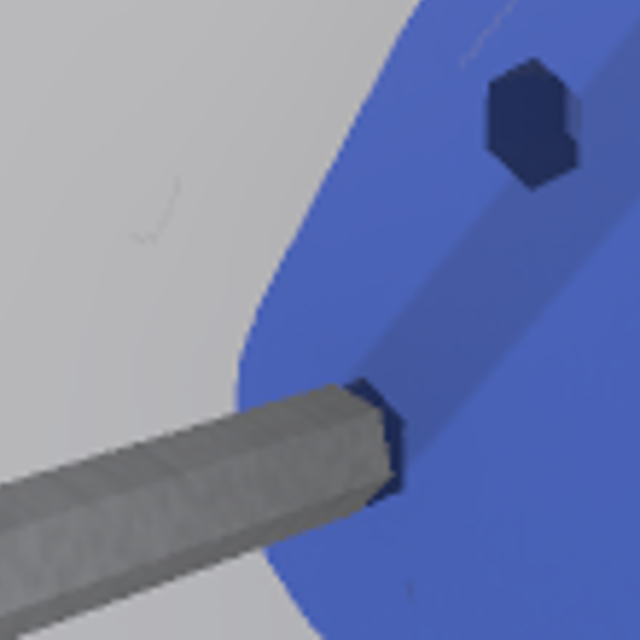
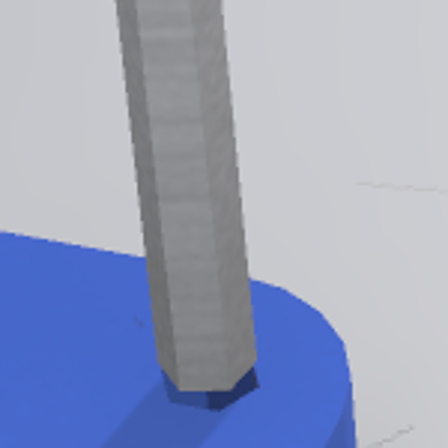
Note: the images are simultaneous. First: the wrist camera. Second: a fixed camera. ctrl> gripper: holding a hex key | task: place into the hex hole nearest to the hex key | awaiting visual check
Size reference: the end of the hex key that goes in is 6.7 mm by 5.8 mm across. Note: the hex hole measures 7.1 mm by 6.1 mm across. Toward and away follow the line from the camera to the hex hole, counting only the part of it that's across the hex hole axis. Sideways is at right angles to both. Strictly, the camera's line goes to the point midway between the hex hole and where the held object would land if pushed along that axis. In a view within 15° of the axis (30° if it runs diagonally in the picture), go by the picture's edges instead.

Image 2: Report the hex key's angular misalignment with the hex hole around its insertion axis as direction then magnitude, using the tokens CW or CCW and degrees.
CCW 17

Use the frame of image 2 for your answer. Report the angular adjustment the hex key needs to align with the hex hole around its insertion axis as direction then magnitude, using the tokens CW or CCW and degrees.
CW 17

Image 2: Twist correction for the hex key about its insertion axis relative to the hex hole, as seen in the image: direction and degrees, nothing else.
clockwise 17°
